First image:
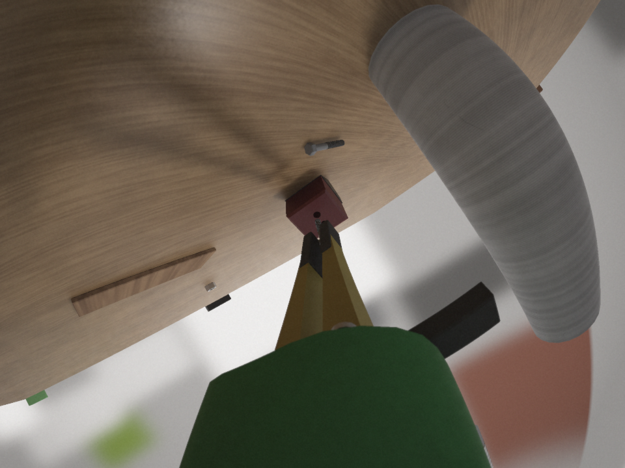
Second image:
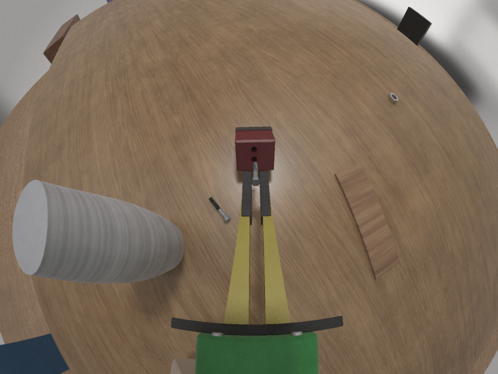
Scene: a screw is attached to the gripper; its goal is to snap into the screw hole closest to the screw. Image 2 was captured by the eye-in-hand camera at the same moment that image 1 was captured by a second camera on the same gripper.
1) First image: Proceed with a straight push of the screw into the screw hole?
No. Move the screw 0.6 mm right. Then slide it straight in.
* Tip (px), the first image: (317,221)
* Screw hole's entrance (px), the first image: (317,214)
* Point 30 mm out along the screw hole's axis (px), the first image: (322,239)
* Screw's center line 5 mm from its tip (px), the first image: (318,224)
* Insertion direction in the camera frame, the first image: [-0.10, -0.56, 0.82]
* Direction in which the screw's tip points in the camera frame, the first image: [-0.13, -0.53, 0.84]
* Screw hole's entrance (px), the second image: (254,159)
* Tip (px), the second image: (255,164)
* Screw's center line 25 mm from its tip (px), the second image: (255,180)
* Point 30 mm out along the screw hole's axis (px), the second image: (255,177)
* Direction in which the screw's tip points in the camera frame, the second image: [0.02, -0.59, 0.81]
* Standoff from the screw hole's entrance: 8.2 mm
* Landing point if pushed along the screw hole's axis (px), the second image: (254,159)
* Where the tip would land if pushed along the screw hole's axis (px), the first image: (316,215)
